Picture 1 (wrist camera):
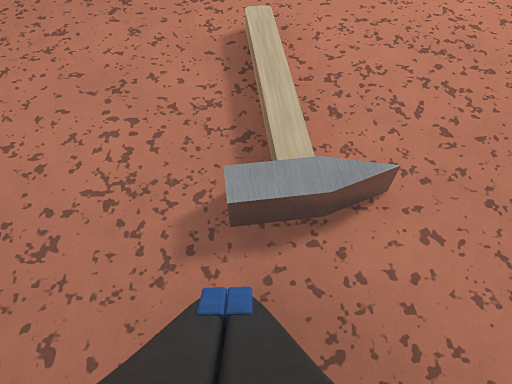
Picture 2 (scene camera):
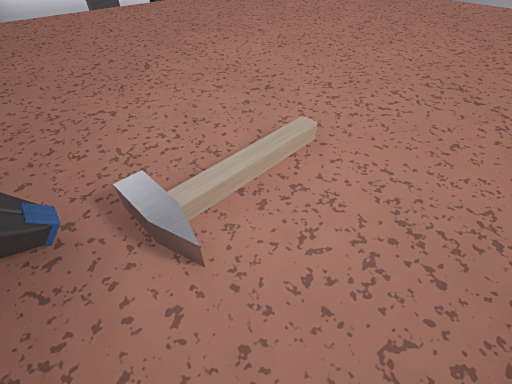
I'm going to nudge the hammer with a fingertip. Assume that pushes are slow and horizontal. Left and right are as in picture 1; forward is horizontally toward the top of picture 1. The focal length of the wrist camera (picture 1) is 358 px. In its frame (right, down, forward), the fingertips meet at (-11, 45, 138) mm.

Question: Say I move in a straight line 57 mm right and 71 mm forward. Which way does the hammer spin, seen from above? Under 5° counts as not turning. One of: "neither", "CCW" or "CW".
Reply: CCW

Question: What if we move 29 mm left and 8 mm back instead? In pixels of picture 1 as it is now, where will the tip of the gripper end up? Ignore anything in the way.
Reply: (148, 329)

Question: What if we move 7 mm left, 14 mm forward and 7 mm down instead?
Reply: (213, 278)
